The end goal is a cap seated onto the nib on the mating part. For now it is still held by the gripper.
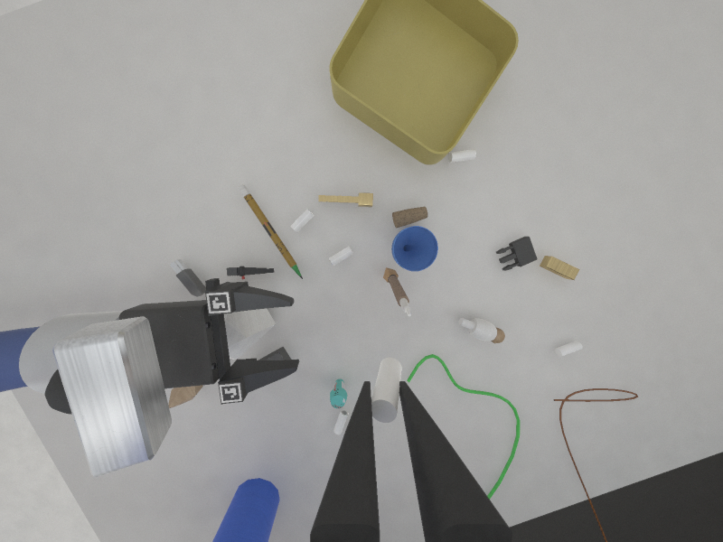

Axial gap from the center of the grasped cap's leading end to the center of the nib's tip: 5.53 cm
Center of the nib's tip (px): [409, 315]
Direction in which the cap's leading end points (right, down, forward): [0.23, -0.24, 0.94]
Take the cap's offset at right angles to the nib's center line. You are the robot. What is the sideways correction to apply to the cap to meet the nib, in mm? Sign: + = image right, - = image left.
+21.1 mm
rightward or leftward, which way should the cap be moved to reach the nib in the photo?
rightward
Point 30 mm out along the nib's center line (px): [419, 335]
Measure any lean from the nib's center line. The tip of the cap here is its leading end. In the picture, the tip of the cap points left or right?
right
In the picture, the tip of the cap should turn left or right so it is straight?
left
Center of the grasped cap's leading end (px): [390, 366]
